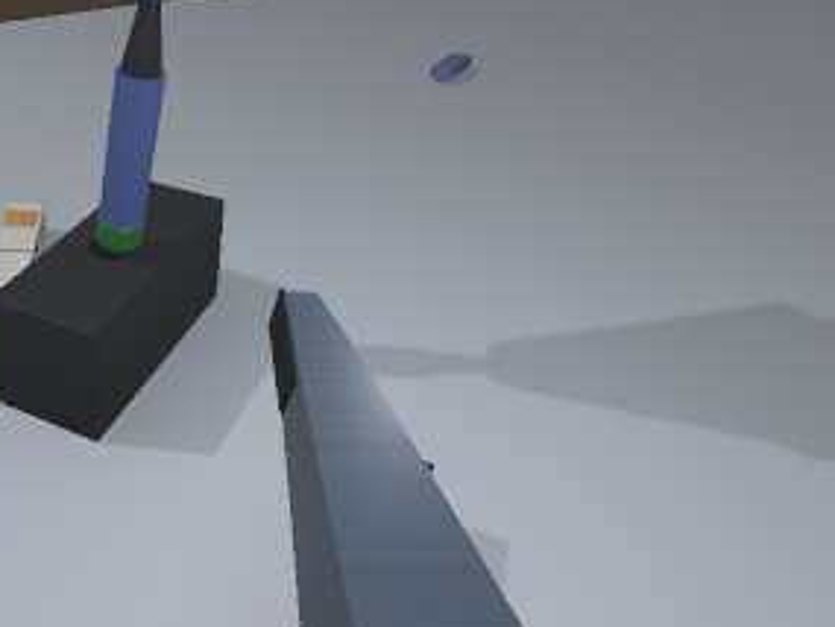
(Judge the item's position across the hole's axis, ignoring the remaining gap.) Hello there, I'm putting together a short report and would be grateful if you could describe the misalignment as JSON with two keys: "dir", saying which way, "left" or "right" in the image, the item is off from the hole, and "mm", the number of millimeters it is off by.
{"dir": "right", "mm": 2.4}

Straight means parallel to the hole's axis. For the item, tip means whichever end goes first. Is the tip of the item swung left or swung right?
It's swung left.

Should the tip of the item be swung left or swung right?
It should be swung right.

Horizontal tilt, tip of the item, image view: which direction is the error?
Left
